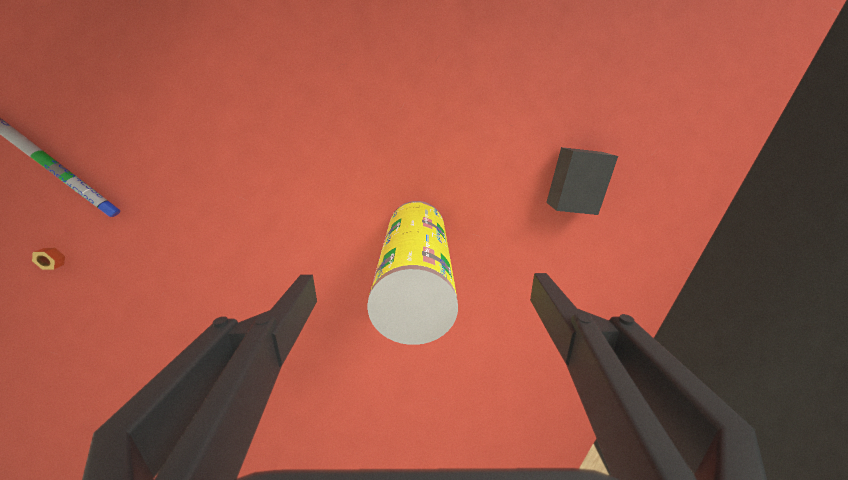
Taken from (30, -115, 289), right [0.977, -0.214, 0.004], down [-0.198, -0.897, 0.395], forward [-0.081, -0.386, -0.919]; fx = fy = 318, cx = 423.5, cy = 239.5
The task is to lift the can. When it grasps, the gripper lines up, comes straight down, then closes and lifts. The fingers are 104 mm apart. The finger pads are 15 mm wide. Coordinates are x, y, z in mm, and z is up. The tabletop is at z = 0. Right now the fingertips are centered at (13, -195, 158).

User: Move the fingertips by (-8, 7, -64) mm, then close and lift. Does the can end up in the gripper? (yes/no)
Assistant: no
